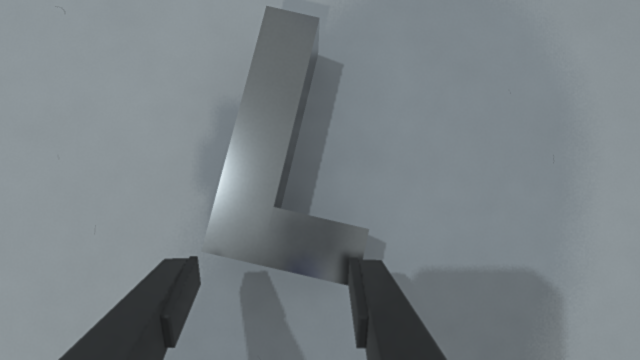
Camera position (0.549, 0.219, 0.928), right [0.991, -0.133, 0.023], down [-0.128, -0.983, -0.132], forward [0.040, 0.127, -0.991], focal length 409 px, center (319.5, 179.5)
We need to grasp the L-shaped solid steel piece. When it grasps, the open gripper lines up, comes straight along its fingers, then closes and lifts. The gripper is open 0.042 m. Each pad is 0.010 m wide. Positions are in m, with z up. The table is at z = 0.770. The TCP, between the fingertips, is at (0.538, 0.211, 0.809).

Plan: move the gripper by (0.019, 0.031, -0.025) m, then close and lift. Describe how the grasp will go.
A finger hits the L-shaped solid steel piece on the way in.

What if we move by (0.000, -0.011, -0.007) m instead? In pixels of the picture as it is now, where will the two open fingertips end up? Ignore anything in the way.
(210, 306) and (351, 307)
